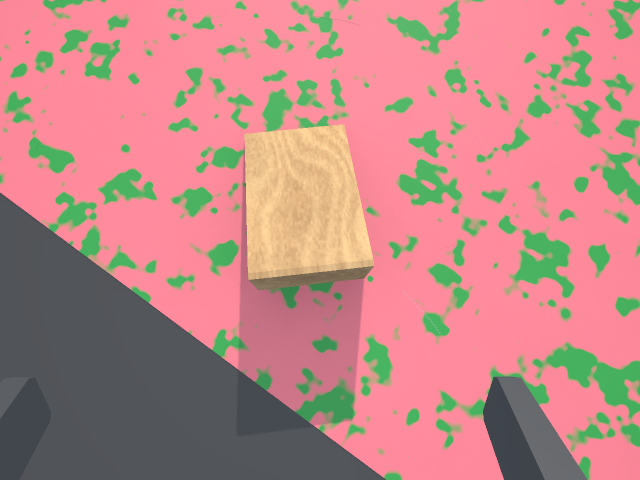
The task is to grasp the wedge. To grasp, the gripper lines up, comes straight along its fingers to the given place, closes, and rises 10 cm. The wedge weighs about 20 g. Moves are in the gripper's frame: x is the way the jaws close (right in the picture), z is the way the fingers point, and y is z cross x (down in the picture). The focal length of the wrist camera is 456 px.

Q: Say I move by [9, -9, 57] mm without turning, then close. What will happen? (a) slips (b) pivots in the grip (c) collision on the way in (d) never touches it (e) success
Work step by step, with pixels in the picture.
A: Open fingertips: [150, 231] and [463, 233]
Their height above the table: 16 mm
Way in: clear.
The fingers overlap it by 19 mm from their tips.
Width at the pads: 38 mm
Once gripped, the pads press on it head-on.
Weight: about 20 g
Center of mass: [304, 219]
The pads can hold that.
Answer: e
